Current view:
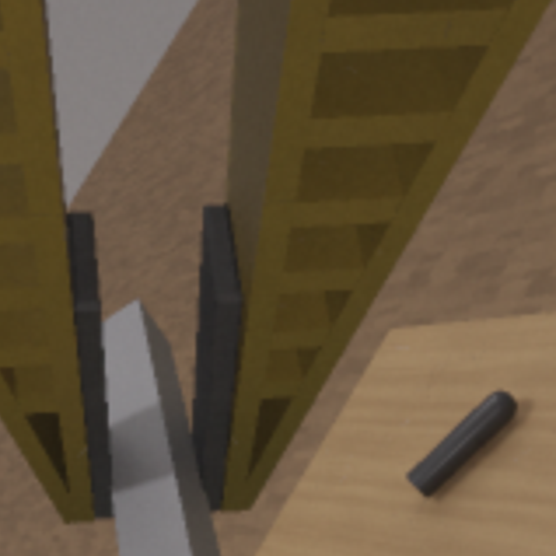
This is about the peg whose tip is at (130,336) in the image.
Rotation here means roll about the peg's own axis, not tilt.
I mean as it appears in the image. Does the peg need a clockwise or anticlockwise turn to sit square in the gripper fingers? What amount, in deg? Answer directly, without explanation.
clockwise, 32 degrees
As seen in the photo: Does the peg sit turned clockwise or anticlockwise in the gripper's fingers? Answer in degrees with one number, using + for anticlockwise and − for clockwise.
32
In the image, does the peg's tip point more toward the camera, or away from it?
away
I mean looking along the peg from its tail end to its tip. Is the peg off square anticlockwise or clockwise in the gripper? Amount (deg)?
anticlockwise, 32 degrees
